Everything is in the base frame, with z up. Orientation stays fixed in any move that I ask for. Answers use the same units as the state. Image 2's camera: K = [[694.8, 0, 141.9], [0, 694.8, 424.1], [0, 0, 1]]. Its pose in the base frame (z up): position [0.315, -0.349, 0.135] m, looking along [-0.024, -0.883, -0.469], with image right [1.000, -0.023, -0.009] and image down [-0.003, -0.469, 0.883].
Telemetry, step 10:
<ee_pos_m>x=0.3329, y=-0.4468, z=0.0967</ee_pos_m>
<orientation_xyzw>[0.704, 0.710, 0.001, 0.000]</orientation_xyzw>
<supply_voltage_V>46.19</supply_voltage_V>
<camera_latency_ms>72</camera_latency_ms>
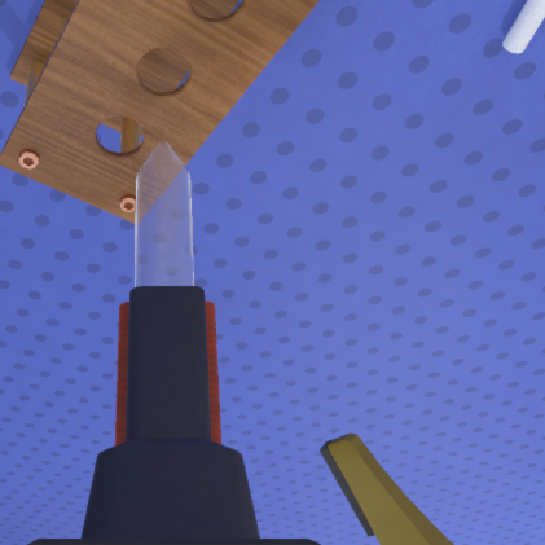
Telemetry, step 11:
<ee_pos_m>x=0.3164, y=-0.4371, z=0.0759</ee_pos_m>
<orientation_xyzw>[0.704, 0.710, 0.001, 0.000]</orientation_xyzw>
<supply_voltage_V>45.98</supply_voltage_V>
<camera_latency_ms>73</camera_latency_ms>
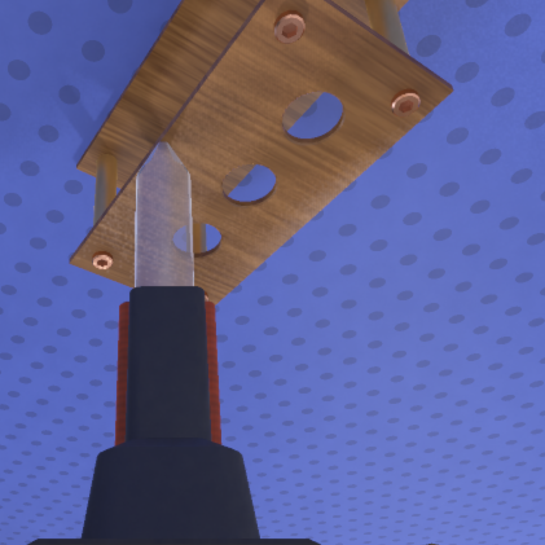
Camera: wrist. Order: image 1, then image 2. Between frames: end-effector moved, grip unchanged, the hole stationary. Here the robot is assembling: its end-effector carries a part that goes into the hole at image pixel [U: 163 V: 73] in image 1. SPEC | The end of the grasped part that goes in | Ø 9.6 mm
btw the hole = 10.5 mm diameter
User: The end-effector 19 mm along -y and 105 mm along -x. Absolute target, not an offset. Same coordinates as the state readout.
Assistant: x=0.2114, y=-0.4561, z=0.0759
